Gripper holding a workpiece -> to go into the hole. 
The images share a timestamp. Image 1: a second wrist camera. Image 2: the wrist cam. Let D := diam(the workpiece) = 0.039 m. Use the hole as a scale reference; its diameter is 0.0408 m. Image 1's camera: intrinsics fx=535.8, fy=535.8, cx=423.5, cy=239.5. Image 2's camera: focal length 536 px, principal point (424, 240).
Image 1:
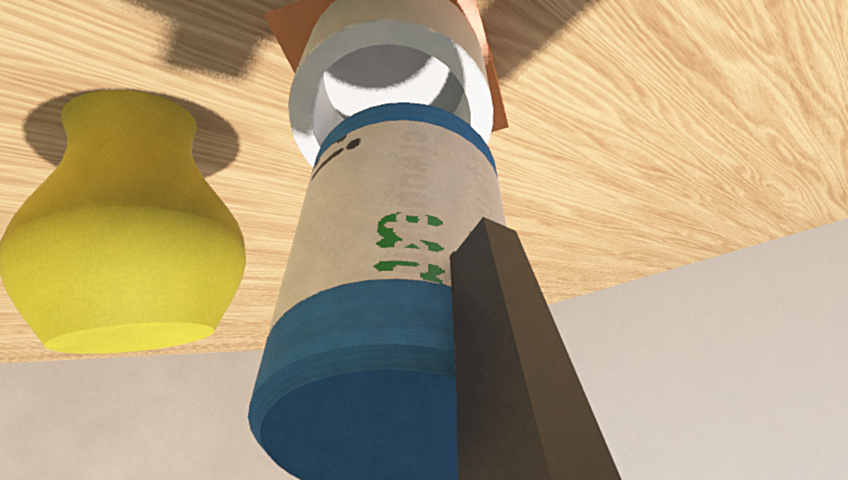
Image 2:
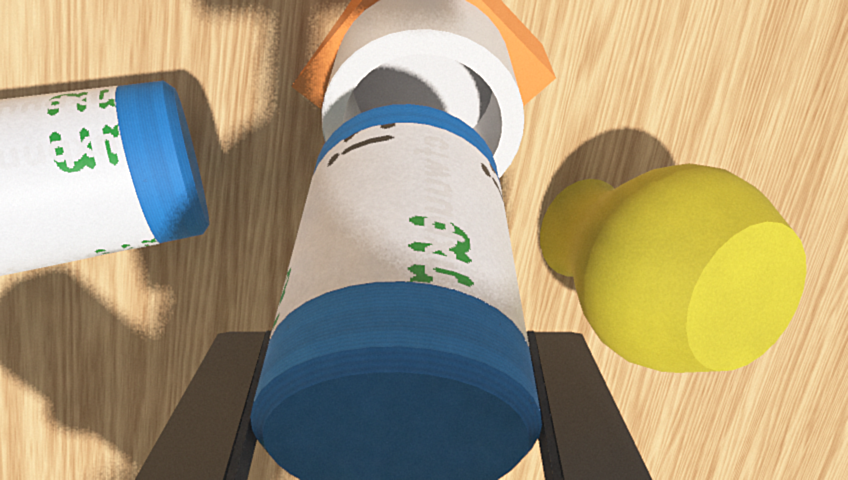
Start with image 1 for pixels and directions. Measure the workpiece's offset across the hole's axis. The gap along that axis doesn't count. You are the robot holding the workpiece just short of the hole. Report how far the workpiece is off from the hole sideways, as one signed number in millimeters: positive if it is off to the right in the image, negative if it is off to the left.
+4.3 mm
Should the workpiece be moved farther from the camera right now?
Yes
